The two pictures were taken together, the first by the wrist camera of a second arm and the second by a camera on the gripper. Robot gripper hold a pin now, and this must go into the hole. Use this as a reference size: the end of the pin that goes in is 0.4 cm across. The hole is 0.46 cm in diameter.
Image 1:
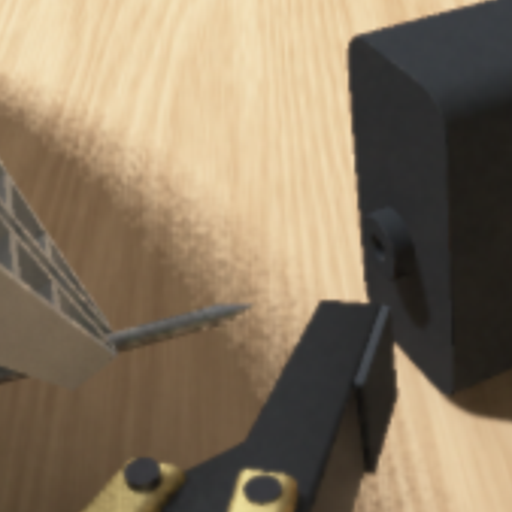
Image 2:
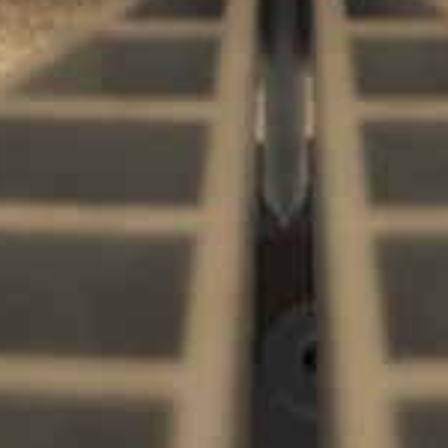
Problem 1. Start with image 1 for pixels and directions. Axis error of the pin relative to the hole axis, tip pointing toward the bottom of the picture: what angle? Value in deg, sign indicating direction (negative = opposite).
4
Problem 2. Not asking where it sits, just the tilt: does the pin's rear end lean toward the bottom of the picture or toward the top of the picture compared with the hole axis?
Up
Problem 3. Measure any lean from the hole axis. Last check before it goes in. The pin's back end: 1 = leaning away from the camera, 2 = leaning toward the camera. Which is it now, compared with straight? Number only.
1
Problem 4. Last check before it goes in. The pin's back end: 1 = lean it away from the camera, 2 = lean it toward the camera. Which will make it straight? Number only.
2
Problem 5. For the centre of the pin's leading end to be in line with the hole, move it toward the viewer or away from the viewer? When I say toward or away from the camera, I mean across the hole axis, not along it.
Toward
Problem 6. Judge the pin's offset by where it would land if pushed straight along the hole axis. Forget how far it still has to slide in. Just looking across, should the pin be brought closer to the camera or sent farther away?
closer
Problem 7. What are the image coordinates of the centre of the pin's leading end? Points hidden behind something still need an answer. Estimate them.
[252, 305]
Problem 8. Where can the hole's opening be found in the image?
[377, 248]
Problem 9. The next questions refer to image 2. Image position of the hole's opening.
[320, 352]
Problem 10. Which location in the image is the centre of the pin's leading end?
[284, 221]
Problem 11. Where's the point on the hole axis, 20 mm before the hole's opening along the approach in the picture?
[294, 280]
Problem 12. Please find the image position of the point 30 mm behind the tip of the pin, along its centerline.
[285, 37]
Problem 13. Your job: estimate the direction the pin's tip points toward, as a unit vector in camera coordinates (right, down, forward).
[0.00, 0.69, 0.73]
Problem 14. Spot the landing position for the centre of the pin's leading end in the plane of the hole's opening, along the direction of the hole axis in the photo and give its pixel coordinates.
[321, 329]
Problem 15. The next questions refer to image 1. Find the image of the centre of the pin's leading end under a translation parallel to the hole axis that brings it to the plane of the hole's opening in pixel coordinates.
[378, 259]
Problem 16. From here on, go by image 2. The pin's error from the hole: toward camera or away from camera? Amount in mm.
Away from camera, 3 mm.
